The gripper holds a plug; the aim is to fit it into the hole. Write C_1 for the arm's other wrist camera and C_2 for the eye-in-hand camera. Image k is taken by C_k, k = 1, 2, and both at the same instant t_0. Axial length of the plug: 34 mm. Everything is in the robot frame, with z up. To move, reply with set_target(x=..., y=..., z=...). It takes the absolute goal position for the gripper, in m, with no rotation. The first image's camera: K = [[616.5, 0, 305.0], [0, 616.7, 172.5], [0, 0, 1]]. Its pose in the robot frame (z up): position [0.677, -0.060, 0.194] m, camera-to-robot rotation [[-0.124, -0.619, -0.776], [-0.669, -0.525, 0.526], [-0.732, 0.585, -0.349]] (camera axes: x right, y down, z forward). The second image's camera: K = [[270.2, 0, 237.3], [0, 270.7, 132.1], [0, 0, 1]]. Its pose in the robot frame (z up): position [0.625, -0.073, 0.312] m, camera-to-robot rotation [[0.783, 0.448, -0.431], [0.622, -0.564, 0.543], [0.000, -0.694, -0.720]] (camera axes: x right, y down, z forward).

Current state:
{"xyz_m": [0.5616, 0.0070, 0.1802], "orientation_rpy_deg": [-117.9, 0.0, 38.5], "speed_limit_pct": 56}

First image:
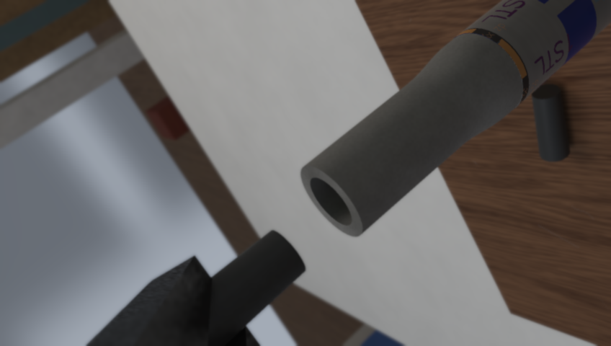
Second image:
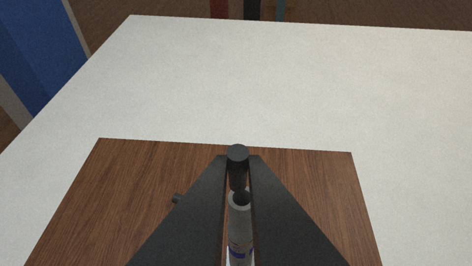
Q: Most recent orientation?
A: [-117.9, 0.0, 38.5]
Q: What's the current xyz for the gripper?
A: [0.5616, 0.0070, 0.1802]
